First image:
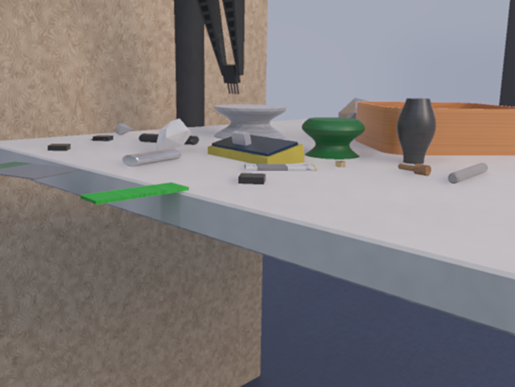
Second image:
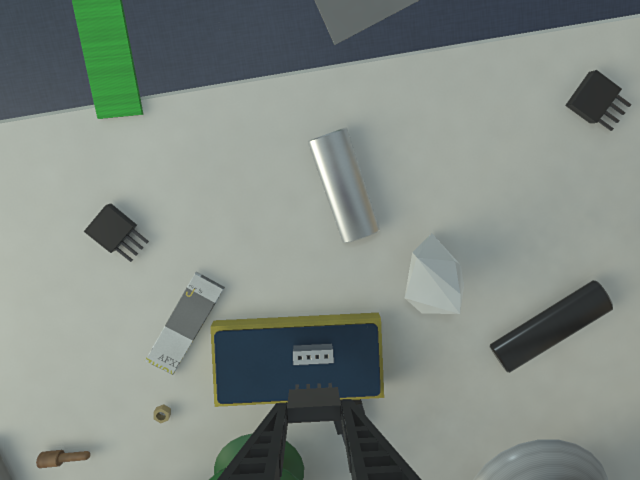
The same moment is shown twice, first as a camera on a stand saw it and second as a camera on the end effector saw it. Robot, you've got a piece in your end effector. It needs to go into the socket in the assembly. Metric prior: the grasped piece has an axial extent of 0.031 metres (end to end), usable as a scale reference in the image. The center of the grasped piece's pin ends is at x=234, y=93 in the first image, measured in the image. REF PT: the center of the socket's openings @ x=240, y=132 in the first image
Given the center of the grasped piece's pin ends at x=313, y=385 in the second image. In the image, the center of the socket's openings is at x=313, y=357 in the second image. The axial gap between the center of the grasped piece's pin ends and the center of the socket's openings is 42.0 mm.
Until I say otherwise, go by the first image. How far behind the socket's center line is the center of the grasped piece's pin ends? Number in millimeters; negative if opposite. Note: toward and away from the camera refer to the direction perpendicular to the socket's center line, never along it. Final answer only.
0.0

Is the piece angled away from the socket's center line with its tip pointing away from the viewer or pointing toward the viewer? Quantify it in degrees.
0.0°
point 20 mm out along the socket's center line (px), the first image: x=237, y=114
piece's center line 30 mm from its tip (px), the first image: x=229, y=65
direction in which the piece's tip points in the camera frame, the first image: [0.15, 0.93, 0.32]
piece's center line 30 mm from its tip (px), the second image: x=314, y=414
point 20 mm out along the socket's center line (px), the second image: x=313, y=369
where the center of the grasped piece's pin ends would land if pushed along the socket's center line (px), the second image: x=313, y=357
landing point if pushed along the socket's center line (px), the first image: x=240, y=132
